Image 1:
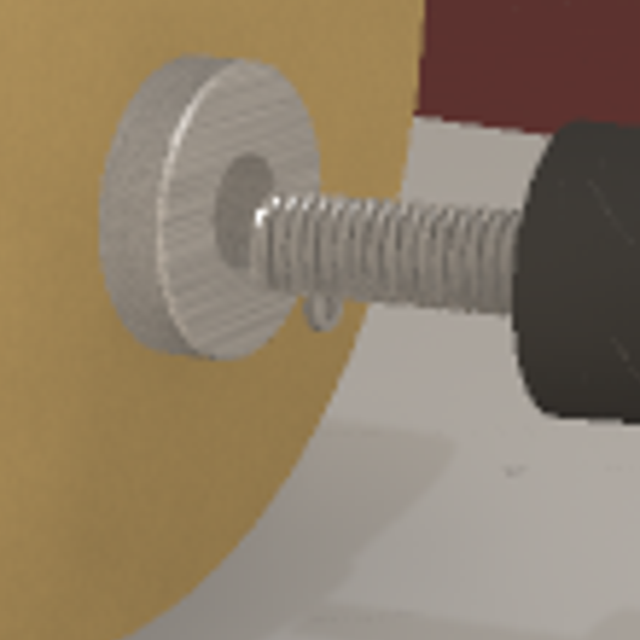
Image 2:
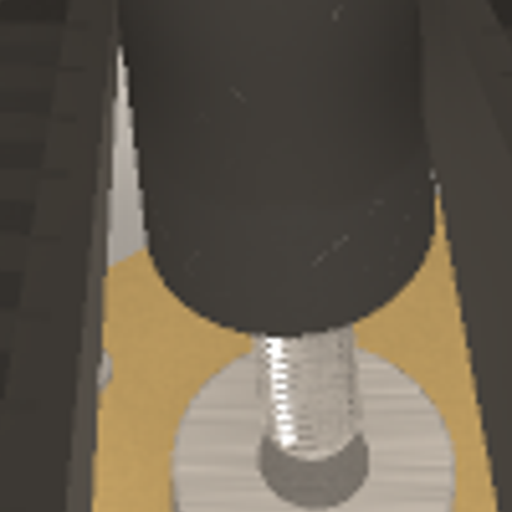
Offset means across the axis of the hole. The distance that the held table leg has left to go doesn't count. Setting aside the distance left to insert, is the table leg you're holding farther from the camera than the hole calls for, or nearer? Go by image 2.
Farther
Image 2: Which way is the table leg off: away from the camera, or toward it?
away
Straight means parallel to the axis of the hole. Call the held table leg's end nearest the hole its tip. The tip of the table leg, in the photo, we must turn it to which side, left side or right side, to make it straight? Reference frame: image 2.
left
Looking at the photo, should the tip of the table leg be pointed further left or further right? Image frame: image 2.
It should be pointed further left.
